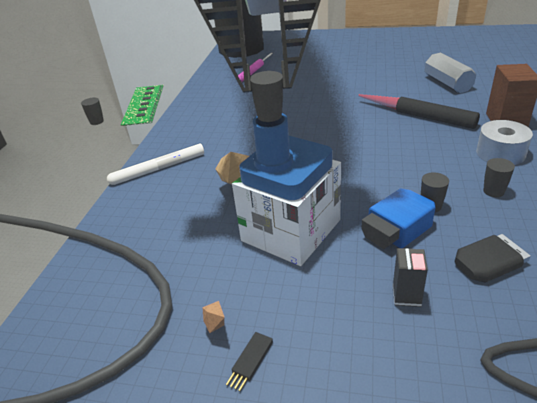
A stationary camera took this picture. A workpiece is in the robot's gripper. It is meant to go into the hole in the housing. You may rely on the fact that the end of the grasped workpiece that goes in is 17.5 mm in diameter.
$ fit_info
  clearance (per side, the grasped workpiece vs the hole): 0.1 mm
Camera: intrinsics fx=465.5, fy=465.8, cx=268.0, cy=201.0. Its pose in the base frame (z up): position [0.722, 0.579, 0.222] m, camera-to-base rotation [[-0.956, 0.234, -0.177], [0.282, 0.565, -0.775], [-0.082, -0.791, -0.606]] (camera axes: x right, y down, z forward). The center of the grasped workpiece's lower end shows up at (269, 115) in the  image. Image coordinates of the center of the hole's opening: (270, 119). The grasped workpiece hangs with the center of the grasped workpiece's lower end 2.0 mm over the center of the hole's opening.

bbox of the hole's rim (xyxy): [255, 113, 284, 127]
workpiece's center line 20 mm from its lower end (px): (266, 84)
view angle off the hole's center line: 62.5°
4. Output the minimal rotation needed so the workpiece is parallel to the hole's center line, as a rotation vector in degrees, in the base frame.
[0, 0, 0]
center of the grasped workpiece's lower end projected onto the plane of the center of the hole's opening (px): (270, 119)
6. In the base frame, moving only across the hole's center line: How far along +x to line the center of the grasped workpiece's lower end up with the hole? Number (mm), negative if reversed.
0
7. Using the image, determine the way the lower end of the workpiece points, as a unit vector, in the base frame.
[0.00, 0.00, -1.00]
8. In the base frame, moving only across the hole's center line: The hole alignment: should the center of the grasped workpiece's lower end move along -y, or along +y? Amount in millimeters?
+y, 1 mm
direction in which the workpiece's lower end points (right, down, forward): [0.08, 0.79, 0.61]
